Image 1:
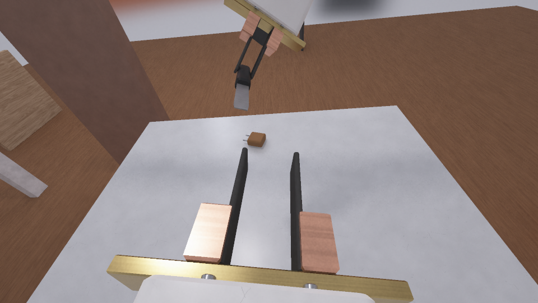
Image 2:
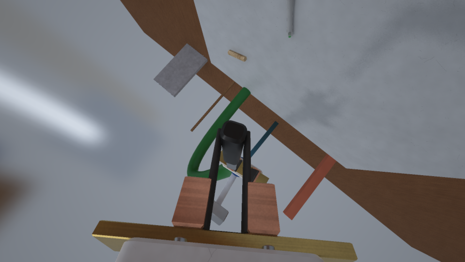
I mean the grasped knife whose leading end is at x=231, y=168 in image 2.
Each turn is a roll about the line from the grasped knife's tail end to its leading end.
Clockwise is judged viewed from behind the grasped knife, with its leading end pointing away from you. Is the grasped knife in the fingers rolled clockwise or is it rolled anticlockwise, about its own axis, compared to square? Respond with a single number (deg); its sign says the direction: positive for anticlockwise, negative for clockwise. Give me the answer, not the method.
-14.2
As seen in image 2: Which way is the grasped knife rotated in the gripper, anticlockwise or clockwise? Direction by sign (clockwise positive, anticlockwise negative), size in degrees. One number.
+14.2
